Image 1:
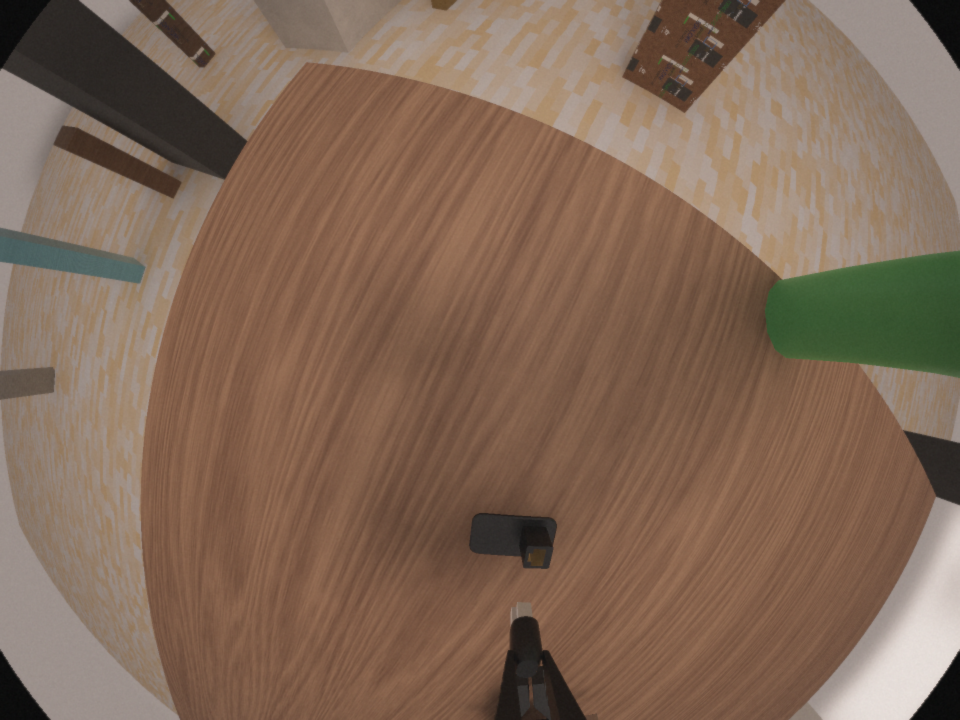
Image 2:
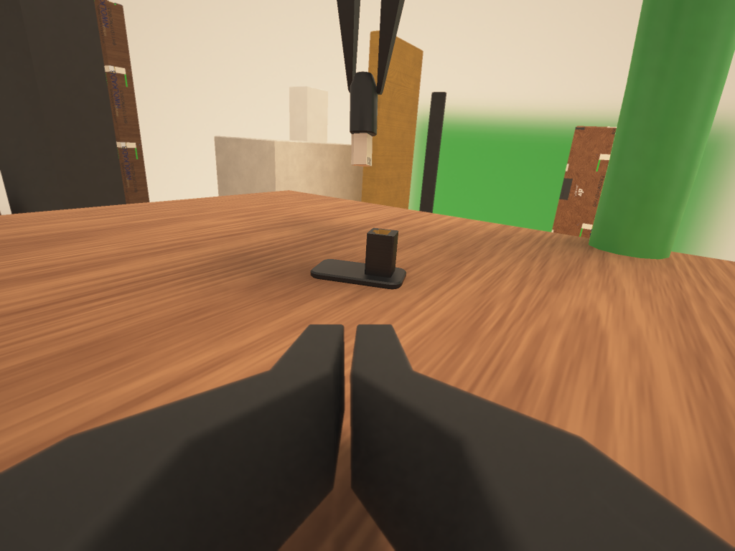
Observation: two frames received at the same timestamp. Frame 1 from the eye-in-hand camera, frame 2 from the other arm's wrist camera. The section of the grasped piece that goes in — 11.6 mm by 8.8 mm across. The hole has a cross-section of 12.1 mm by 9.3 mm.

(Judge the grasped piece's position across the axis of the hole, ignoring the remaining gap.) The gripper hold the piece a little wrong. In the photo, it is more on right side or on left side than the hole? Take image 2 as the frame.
Left side

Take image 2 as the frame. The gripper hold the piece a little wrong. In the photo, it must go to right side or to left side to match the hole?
Right side

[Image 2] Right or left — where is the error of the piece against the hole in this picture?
Left

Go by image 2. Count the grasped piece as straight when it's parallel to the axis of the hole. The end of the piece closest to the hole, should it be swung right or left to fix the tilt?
It should be swung left.

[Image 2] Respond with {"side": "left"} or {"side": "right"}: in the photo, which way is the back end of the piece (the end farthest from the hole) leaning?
{"side": "left"}

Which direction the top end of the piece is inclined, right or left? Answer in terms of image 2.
It is inclined to the left.

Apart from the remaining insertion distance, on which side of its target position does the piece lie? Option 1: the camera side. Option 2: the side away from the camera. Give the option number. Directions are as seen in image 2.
1

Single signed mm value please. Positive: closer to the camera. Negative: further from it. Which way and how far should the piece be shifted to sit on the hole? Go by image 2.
-7.5

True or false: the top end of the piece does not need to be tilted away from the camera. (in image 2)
True

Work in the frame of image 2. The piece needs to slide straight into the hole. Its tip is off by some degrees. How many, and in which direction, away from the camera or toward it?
6 degrees, toward the camera.
